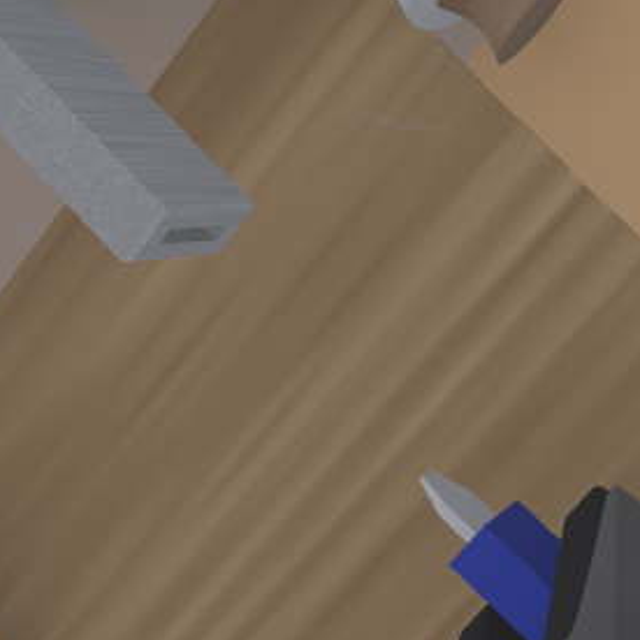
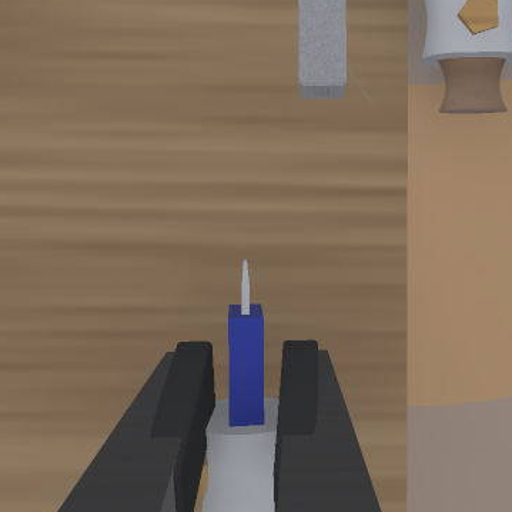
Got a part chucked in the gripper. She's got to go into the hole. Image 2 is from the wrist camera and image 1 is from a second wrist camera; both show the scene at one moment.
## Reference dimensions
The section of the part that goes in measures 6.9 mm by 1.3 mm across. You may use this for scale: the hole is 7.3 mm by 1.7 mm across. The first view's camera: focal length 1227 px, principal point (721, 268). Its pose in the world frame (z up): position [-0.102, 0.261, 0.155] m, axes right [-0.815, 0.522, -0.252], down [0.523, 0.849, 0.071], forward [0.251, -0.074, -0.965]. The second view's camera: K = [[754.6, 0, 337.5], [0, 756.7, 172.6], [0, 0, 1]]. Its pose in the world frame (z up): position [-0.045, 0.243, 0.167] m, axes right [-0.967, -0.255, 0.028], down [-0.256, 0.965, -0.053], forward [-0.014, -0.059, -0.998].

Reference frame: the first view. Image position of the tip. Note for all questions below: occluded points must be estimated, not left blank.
(426, 474)
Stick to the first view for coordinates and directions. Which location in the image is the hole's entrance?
(194, 234)
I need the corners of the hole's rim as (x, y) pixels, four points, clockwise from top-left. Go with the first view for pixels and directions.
(170, 228), (227, 225), (216, 240), (158, 244)
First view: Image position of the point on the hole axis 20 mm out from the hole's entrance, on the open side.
(354, 399)
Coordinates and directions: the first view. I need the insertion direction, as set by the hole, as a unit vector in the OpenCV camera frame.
[-0.72, -0.68, 0.14]
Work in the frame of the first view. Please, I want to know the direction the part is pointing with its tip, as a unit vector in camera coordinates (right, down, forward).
[-0.73, -0.68, 0.07]
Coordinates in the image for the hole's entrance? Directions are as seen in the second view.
(322, 92)
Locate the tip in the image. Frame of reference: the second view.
(245, 260)
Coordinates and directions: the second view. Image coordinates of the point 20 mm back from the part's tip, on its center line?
(246, 382)
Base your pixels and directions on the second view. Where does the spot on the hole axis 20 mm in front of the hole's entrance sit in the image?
(323, 240)
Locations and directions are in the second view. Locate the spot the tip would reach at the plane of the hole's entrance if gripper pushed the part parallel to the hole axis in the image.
(245, 114)
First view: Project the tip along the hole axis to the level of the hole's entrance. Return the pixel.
(269, 313)
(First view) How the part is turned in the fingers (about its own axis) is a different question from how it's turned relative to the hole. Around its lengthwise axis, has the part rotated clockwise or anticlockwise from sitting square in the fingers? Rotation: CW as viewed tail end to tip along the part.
Clockwise
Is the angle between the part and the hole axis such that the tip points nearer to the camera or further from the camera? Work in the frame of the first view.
Nearer
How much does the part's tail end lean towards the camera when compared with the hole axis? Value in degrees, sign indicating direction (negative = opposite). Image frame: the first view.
-3
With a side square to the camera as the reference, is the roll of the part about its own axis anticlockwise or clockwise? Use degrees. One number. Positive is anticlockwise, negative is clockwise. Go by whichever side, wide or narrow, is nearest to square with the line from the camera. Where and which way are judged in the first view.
23
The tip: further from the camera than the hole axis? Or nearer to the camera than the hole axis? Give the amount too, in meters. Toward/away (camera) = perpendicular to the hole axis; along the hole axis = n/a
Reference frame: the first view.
Further, 0.026 m
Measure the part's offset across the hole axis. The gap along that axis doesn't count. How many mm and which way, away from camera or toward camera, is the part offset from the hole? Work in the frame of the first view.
26 mm away from the camera.
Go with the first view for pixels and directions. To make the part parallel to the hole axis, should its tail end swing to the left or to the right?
Left
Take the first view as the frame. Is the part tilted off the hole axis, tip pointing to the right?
No
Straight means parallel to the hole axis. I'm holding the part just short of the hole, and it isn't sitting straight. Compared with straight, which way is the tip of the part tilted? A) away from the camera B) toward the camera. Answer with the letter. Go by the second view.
B
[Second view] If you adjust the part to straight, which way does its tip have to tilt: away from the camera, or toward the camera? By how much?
Away from the camera, 4 degrees
